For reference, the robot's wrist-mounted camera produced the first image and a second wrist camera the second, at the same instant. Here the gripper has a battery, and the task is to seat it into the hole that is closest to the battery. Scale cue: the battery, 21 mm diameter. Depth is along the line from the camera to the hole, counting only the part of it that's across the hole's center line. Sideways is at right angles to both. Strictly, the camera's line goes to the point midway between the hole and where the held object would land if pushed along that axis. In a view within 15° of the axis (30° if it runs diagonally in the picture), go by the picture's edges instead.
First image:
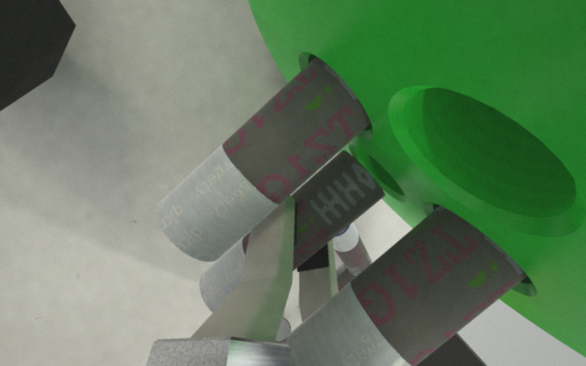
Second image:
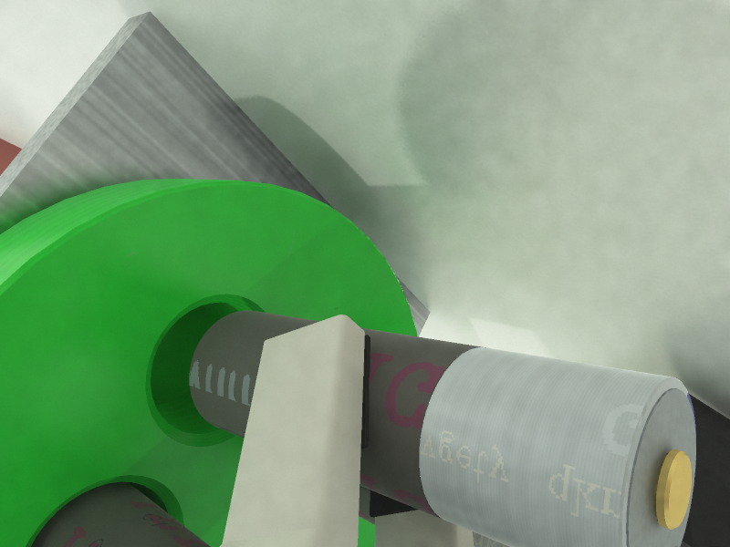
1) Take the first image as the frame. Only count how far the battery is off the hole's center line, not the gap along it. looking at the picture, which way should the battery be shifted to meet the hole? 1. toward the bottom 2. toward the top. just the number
1
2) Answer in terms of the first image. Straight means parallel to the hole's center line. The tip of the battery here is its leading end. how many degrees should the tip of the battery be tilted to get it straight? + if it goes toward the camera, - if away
-4°
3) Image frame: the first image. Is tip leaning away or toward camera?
toward
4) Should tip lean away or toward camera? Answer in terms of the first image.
away
